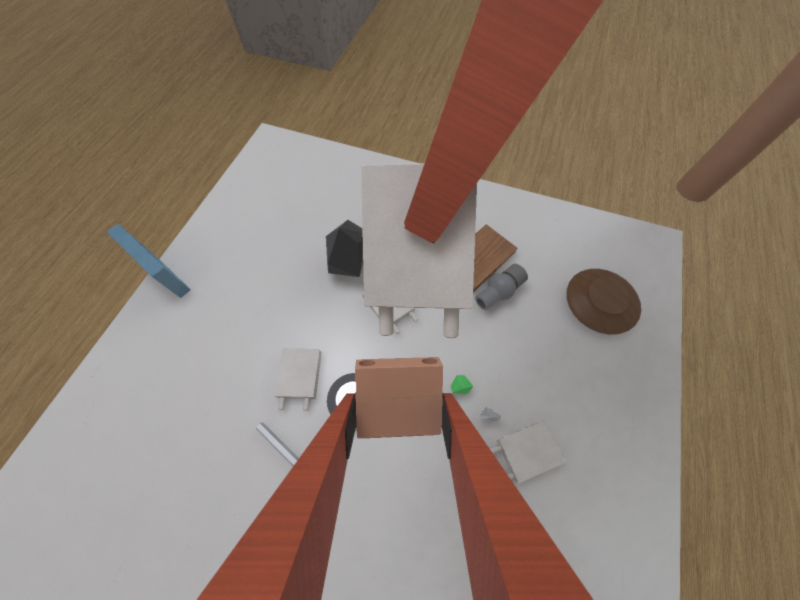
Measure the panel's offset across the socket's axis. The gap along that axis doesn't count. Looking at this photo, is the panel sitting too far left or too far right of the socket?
It's sitting too far right.
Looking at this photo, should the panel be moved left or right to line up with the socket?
It should be moved left.
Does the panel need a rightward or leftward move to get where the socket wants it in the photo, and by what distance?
Leftward, 8.6 mm
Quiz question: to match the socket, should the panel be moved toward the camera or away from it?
Away from it
